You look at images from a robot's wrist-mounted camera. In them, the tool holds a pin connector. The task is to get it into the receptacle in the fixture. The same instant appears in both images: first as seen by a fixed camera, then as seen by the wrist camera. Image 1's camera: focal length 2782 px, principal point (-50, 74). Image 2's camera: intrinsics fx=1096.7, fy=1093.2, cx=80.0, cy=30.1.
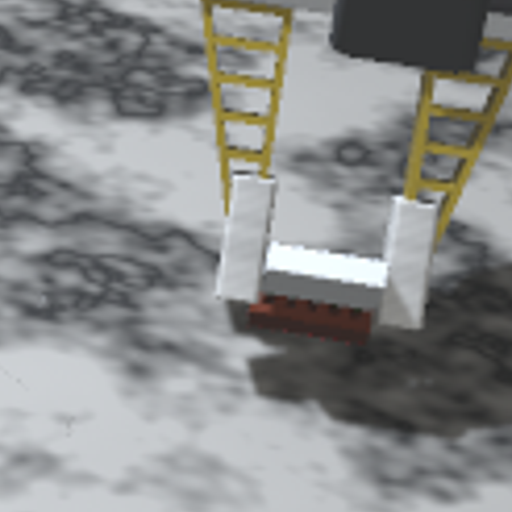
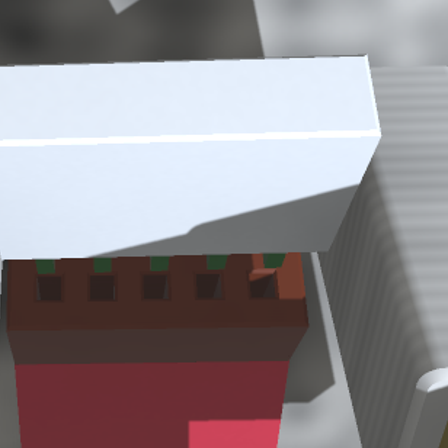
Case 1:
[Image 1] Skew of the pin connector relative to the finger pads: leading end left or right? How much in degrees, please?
left, 1°
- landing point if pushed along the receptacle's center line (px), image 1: (312, 305)
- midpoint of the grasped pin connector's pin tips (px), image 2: (158, 262)
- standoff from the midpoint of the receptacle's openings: 6.4 mm
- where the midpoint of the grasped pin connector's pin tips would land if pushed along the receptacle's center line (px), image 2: (155, 284)
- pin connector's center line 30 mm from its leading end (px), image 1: (327, 267)
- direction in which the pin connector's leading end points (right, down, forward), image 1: [0.03, 0.31, 0.95]
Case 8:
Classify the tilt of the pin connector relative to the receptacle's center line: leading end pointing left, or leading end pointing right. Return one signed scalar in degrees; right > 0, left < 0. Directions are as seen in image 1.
-1
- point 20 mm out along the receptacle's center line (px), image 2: (167, 207)
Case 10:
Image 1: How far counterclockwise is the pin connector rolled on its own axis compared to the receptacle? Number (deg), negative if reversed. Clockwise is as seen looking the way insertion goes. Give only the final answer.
0
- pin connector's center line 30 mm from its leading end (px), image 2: (171, 110)
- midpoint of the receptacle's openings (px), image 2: (155, 285)
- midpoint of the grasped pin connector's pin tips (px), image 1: (314, 299)
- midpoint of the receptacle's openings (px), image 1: (312, 305)
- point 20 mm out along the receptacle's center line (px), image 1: (319, 283)
